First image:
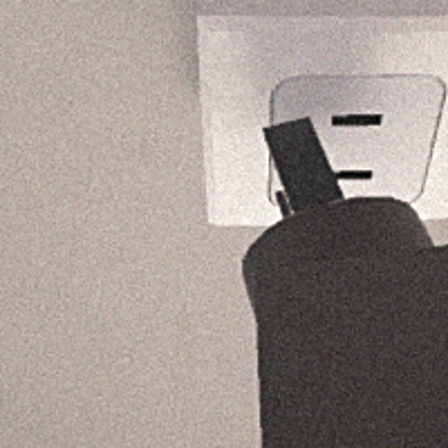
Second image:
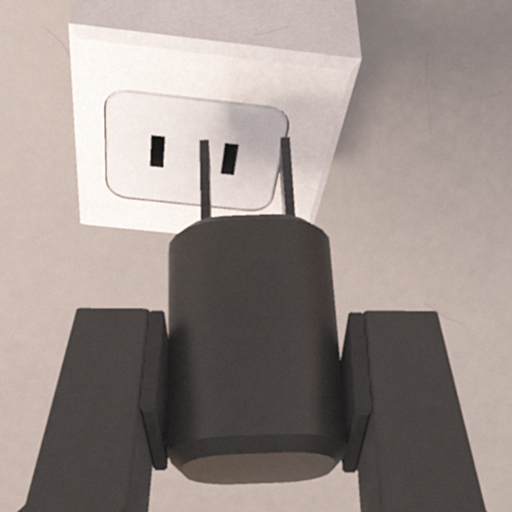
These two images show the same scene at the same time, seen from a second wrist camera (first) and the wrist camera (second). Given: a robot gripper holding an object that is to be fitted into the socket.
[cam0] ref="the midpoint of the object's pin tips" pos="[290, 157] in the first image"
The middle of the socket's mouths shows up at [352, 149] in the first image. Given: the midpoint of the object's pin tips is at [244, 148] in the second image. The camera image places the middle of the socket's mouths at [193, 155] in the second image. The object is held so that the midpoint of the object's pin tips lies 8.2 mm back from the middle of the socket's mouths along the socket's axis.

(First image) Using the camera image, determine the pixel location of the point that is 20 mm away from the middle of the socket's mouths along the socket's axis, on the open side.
[370, 259]

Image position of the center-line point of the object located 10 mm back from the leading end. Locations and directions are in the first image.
[311, 211]

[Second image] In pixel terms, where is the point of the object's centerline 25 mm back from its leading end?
[250, 289]

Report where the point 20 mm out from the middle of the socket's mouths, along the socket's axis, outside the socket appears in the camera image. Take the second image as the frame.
[186, 240]

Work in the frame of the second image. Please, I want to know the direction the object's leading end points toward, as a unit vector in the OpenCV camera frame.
[-0.03, -0.92, 0.39]

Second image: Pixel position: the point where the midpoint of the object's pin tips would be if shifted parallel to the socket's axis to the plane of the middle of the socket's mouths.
[245, 115]

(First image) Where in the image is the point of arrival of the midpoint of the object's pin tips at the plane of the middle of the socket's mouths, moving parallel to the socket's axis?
[287, 114]

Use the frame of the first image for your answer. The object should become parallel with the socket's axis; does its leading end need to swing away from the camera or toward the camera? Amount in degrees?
2.9° toward

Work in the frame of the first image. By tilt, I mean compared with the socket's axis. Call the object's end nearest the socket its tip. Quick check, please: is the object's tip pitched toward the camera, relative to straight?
No

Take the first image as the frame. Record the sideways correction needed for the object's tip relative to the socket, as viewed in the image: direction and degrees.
Right, 12.4°

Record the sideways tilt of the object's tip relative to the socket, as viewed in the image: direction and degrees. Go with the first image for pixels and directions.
Left, 12.4°

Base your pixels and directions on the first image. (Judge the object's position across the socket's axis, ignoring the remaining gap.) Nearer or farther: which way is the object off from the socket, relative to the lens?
Nearer

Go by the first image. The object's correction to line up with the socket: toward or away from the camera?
Away

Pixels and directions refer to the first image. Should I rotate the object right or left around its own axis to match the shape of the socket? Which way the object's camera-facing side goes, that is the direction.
Right

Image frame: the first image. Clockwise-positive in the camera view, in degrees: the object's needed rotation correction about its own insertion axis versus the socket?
7.7°

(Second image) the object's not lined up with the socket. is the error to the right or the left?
to the right

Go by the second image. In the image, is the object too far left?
No
